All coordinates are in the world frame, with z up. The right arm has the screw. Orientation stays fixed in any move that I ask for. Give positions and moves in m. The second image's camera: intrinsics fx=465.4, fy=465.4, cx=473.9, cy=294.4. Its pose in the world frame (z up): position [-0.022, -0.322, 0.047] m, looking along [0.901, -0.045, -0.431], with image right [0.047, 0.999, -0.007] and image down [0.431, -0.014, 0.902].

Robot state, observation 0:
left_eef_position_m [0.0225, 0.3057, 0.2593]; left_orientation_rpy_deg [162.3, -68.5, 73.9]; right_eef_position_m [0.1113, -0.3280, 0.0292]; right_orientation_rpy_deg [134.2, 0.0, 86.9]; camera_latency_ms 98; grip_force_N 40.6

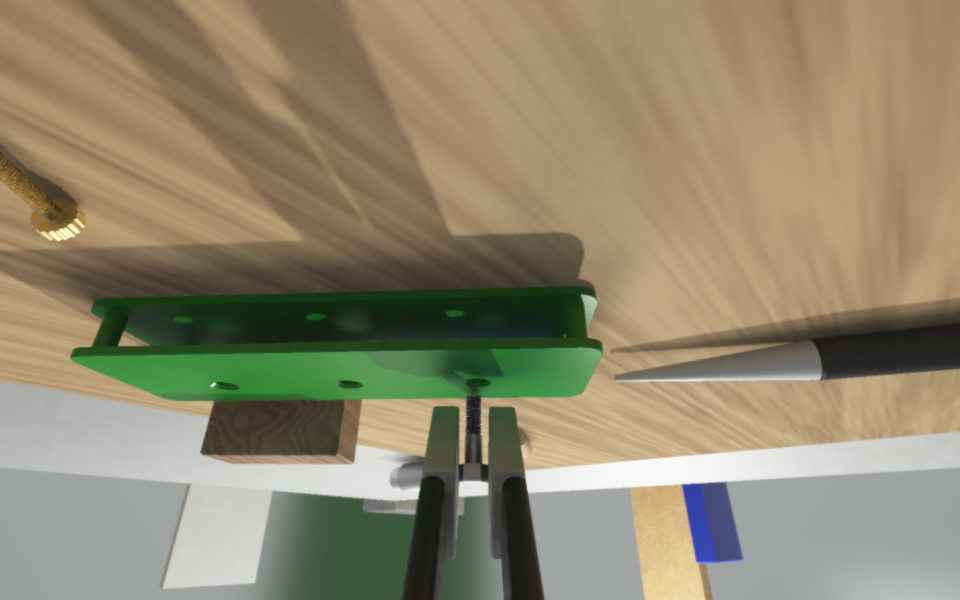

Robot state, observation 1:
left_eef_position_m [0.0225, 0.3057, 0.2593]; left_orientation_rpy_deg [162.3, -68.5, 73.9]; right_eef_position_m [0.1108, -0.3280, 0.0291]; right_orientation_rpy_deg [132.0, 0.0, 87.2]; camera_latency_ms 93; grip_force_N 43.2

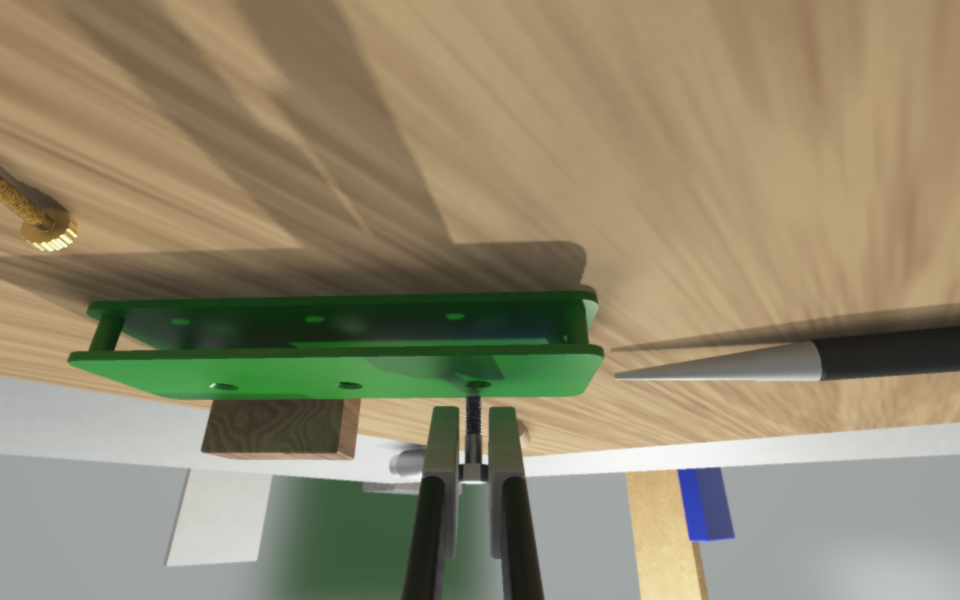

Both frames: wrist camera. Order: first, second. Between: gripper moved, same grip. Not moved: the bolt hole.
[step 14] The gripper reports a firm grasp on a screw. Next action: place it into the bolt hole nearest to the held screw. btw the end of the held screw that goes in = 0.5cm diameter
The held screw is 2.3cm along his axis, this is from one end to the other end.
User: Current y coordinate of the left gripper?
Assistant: 0.3057 m

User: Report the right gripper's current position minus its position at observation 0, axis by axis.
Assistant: [-0.0005, 0.0000, -0.0001]

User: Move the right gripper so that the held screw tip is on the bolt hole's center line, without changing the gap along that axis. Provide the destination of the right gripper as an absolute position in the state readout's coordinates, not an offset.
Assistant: [0.1016, -0.3267, 0.0291]
